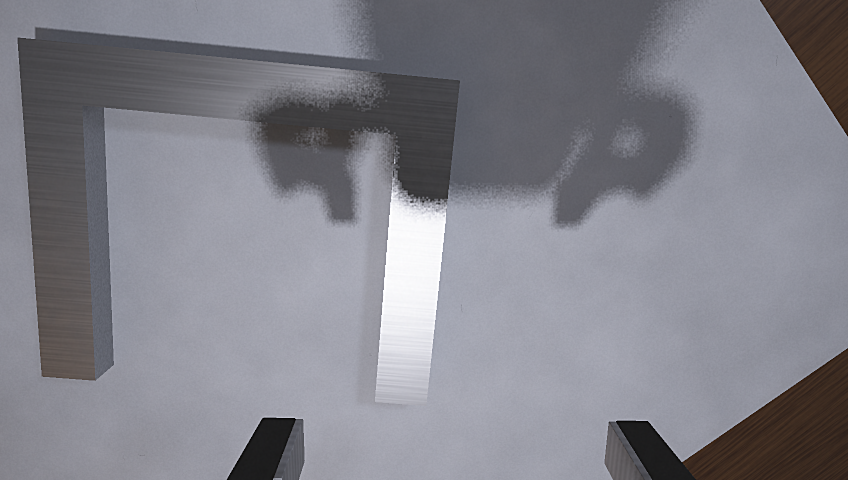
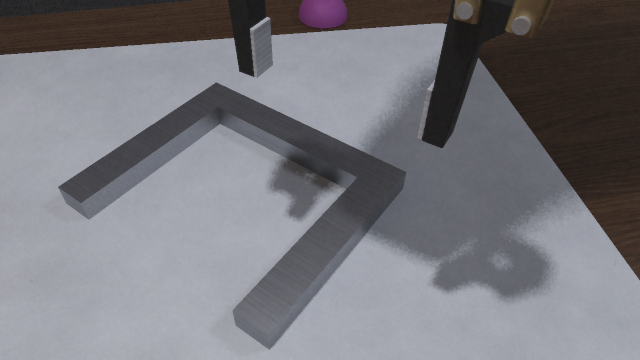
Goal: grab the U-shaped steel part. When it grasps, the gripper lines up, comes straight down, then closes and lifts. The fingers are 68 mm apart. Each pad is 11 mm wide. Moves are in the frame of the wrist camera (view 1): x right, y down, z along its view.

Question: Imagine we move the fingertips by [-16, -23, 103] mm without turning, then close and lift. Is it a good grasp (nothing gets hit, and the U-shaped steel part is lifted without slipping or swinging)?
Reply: No
